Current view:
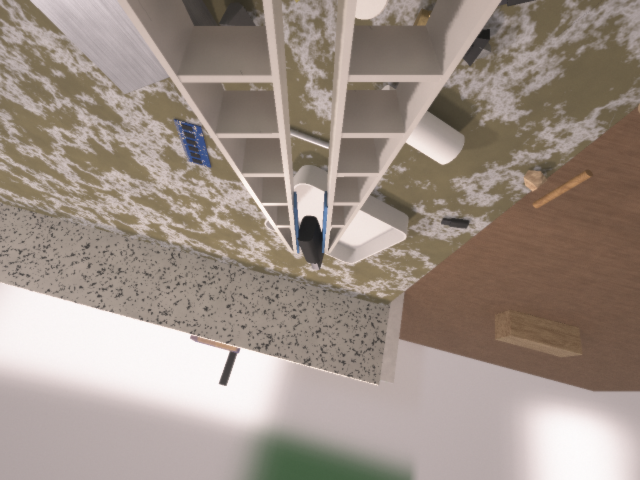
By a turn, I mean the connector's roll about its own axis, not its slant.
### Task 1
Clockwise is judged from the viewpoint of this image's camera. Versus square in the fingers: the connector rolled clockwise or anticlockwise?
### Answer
clockwise
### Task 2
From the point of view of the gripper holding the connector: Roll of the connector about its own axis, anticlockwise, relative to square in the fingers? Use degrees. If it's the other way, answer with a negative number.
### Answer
-14.3
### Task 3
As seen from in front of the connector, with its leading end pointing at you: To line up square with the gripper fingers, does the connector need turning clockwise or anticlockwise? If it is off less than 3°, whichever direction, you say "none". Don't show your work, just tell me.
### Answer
clockwise
